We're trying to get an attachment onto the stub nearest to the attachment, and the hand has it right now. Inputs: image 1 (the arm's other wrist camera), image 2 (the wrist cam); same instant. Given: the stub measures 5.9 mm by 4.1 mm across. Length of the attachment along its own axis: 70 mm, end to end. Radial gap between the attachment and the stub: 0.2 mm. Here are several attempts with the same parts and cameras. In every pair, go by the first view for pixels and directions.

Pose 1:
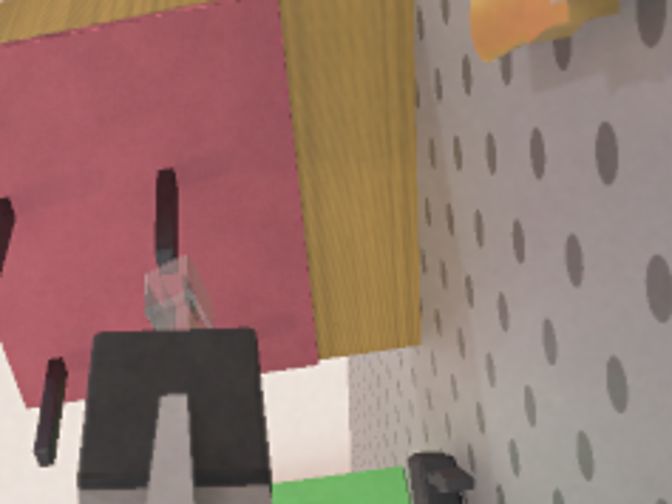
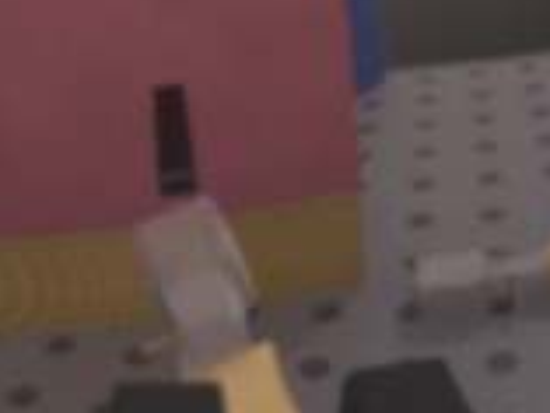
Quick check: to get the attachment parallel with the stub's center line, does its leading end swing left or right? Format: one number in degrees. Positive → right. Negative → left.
1

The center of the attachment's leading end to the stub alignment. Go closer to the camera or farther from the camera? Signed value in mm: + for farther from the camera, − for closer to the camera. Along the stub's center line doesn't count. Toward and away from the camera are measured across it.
0.4

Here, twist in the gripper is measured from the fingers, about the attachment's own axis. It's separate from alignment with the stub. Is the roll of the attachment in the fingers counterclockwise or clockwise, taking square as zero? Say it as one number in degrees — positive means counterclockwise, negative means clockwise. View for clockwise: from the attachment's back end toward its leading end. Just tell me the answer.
26
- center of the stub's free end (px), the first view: [166, 263]
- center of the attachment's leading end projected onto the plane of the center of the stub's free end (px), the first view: [178, 261]

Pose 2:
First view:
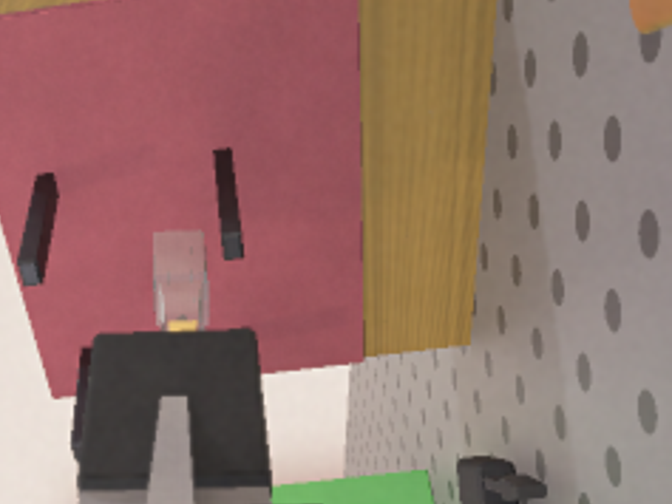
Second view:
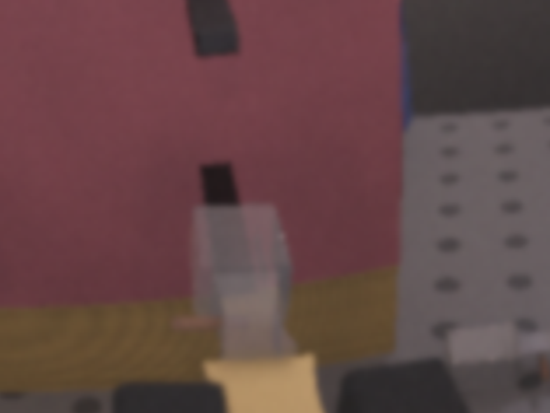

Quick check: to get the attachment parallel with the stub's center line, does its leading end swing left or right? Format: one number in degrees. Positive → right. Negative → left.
1

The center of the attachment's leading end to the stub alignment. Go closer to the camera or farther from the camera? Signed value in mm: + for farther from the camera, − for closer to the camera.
-0.8

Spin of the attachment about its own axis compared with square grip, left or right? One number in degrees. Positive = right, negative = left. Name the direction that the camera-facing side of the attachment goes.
0
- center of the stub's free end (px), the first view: [232, 248]
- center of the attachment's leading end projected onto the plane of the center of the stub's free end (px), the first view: [179, 255]

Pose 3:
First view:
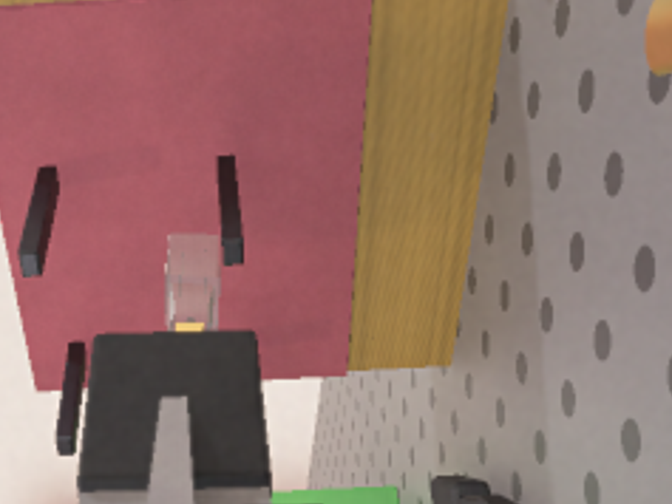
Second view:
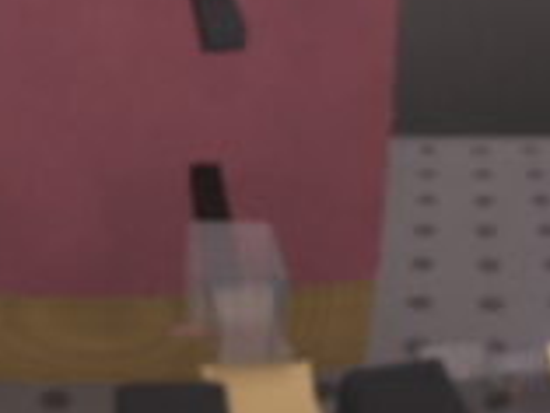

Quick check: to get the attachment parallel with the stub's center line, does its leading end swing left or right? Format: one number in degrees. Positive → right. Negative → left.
-2

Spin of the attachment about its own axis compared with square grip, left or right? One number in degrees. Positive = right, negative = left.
2
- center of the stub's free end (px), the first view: [233, 253]
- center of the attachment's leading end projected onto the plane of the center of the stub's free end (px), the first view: [194, 255]
